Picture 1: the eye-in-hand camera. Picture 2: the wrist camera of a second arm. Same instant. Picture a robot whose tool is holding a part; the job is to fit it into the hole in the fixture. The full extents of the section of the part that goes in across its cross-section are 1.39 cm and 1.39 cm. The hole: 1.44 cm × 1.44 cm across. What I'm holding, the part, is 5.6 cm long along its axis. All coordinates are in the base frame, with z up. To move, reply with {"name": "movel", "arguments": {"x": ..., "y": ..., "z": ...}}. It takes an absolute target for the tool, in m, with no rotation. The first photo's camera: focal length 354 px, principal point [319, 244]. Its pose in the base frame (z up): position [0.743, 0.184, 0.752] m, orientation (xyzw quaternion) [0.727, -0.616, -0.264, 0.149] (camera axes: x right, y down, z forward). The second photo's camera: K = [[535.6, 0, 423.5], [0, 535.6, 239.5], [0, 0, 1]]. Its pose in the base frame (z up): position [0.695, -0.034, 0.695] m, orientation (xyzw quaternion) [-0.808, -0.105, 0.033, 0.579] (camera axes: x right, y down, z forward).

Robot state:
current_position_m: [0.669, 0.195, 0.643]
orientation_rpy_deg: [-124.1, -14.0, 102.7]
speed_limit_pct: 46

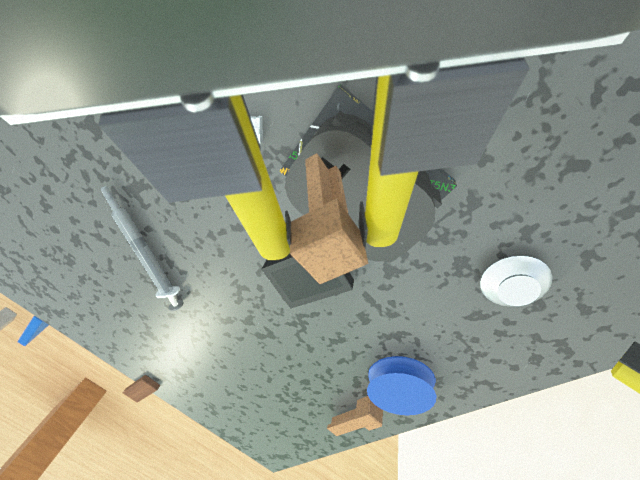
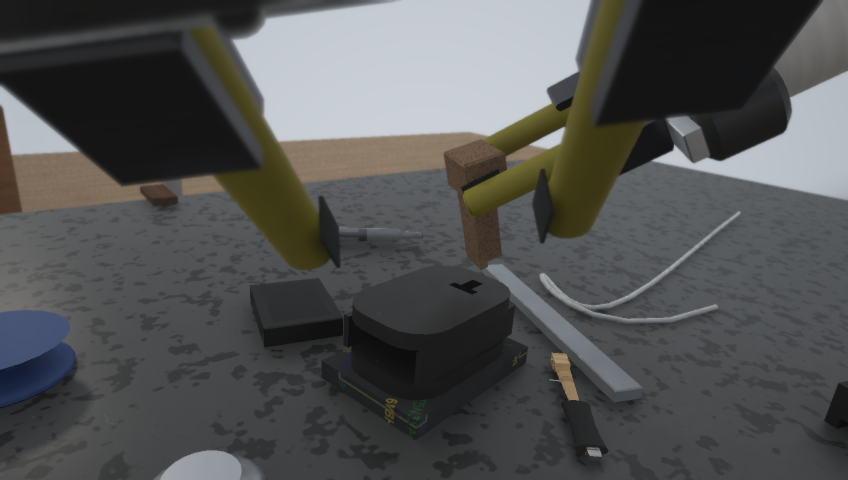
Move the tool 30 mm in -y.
{"name": "movel", "arguments": {"x": 0.669, "y": 0.165, "z": 0.643}}

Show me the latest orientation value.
[-124.1, -14.0, 102.7]

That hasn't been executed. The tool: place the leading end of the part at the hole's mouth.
{"name": "movel", "arguments": {"x": 0.663, "y": 0.192, "z": 0.629}}
